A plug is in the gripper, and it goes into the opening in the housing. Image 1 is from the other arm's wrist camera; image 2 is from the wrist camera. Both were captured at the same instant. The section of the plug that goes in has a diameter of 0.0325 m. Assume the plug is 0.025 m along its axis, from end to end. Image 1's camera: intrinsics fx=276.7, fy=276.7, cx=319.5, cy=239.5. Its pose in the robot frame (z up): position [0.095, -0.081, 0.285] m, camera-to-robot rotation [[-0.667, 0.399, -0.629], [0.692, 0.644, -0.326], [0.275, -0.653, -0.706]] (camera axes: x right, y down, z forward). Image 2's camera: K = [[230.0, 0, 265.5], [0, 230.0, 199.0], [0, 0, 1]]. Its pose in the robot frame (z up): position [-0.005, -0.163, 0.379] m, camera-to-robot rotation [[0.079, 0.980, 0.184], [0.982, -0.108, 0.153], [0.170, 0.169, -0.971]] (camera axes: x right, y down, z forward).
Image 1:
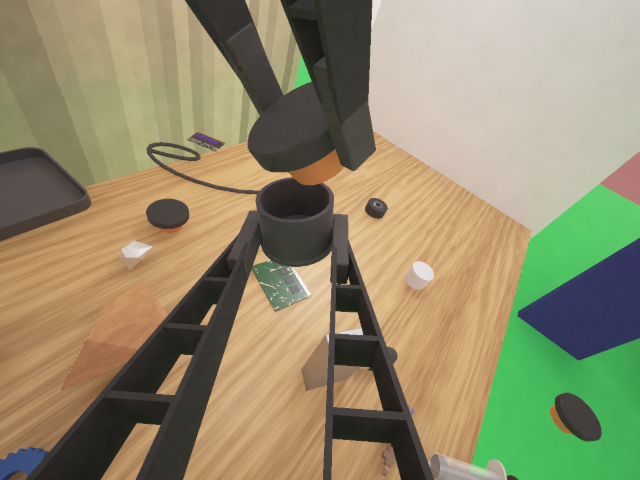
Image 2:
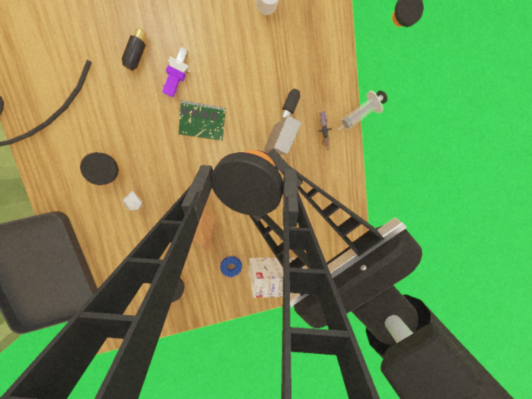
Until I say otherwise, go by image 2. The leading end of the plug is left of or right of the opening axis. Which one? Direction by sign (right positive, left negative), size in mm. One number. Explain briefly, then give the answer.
Leading end at [255, 167], opening at [252, 180]
Gap along the axis ≈ 15.2 mm
Pushed straight in, it lands at [257, 163]
Its miss has a component of 5.4 px right
Scale that way ≈ 1.31 px/mm
Offset = 5.4 / 1.31 = 4.1 mm
So: 4.1
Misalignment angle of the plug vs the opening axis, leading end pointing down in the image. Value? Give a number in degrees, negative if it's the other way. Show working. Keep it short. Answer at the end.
Leading end at [255, 167]
20 mm back along its center line: [247, 186]
If it were straight, that would be at [252, 174]
The difference has a component of 13.1 px down in the image
At about 1.58 px/mm, that's 13.1 / 1.58 = 8.3 mm
Its back end leans asin(8.3 / 20) = 25° that way, so its leading end points up in the image
So: -25
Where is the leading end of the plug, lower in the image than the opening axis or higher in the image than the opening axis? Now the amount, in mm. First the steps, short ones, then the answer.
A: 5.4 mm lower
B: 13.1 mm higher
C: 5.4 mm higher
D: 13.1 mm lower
Leading end at [255, 167], opening at [252, 180]
Gap along the axis ≈ 15.2 mm
Pushed straight in, it lands at [257, 163]
Its miss has a component of 17.0 px up in the image
Scale that way ≈ 1.3 px/mm
Offset = 17.0 / 1.3 = 13.1 mm
So: B
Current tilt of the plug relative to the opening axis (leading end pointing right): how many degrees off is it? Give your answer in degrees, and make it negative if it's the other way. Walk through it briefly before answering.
Leading end at [255, 167]
20 mm back along its center line: [247, 186]
If it were straight, that would be at [252, 174]
The difference has a component of 5.8 px left
At about 1.62 px/mm, that's 5.8 / 1.62 = 3.6 mm
Its back end leans asin(3.6 / 20) = 10° that way, so its leading end points right
So: 10
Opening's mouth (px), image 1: [295, 197]
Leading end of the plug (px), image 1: [321, 161]
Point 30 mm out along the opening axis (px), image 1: [290, 134]
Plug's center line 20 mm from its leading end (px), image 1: [300, 123]
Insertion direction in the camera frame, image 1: [0.00, 0.72, 0.69]
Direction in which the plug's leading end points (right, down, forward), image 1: [0.42, 0.54, 0.72]
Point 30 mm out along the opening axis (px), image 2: [247, 192]
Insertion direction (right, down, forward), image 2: [0.06, -0.33, 0.94]
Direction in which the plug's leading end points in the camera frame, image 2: [0.23, -0.68, 0.69]
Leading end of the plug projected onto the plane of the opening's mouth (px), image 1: [321, 190]
